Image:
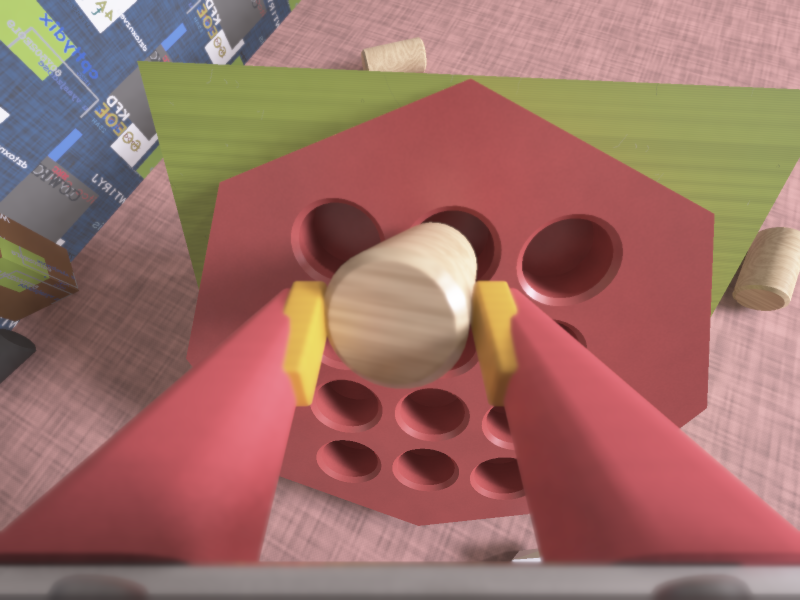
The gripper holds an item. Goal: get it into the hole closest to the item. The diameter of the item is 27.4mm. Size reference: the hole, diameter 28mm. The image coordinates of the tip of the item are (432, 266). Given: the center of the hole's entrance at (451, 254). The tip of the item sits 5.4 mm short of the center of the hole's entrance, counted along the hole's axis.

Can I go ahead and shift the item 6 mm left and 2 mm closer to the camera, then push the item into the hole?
No. That move goes the wrong way. Tilt the item's back end 7° right and 13° farther from the camera, pivoting on its tip. Move the item 6 mm right and 2 mm closer to the camera. Then slide it straight in.

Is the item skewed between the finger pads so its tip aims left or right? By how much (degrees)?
right, 13°

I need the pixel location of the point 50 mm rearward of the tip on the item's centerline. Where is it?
(395, 318)

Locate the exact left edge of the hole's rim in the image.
(408, 255)

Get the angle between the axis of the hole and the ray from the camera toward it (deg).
23°

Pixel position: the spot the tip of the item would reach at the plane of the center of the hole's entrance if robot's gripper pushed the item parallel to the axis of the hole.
(432, 259)

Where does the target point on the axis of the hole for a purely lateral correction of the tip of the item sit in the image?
(451, 261)
